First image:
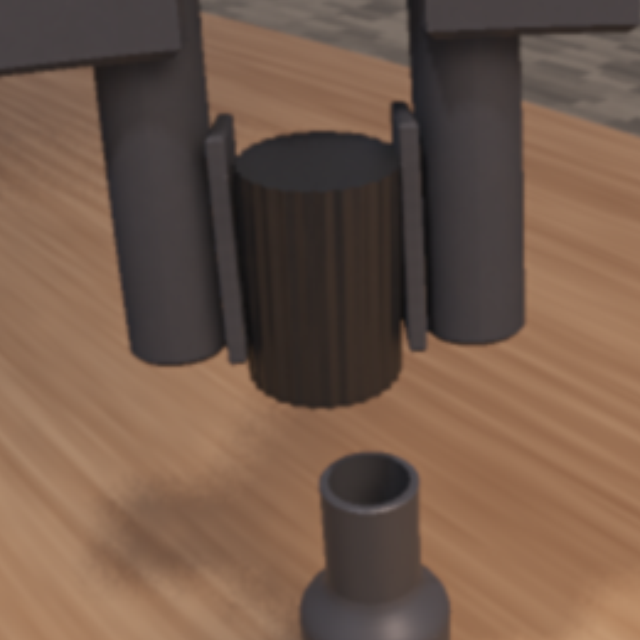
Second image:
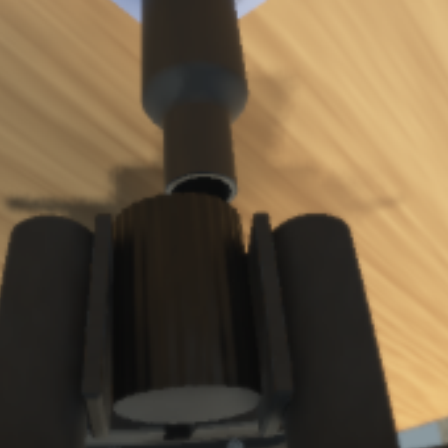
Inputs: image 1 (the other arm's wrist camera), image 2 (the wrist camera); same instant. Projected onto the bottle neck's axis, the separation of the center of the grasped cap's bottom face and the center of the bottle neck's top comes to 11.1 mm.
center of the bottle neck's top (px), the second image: [201, 194]
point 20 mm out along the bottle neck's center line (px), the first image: [362, 334]
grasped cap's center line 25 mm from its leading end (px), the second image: [187, 395]
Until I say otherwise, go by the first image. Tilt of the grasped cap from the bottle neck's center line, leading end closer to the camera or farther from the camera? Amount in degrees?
farther, 0.4°
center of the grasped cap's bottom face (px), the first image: [325, 366]
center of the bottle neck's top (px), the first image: [369, 479]
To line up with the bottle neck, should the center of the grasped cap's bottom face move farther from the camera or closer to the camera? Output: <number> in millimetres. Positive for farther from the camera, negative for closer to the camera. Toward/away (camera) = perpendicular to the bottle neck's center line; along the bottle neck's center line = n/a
-8.2
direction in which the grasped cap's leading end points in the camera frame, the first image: [0.02, 0.86, 0.51]
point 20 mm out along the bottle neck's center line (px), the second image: [208, 305]
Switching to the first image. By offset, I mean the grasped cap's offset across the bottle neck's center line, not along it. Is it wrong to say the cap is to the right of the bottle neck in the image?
Yes
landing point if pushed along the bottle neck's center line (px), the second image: [174, 164]
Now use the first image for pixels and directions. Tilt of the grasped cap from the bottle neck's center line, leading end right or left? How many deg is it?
left, 1.5°
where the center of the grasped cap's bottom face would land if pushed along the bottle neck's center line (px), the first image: [330, 442]
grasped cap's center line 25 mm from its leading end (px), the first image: [318, 171]
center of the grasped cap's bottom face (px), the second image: [176, 227]
